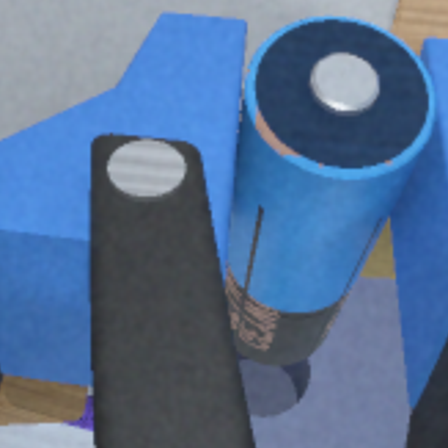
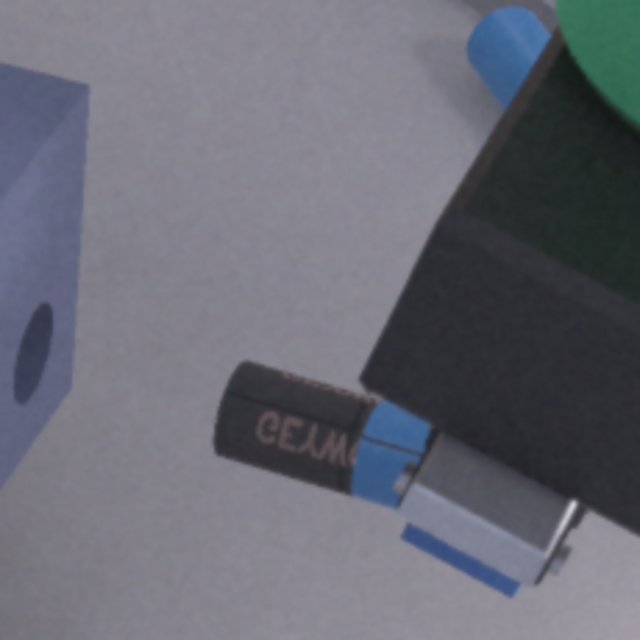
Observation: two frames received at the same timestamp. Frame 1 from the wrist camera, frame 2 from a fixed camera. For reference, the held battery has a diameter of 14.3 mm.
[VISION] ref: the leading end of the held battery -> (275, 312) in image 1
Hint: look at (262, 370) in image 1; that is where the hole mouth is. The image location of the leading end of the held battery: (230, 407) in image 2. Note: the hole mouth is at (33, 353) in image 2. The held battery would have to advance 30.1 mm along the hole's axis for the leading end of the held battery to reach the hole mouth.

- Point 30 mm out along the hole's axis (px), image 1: (277, 315)
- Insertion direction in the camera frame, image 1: [-0.12, 0.59, 0.80]
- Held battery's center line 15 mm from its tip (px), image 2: (328, 436)
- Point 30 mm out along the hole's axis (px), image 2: (228, 406)
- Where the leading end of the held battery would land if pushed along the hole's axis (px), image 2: (34, 354)
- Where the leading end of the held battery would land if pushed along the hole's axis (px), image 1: (260, 368)
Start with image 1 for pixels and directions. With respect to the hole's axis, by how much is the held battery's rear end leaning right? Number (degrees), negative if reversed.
+1
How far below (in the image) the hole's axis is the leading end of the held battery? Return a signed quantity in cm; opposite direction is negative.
-0.03
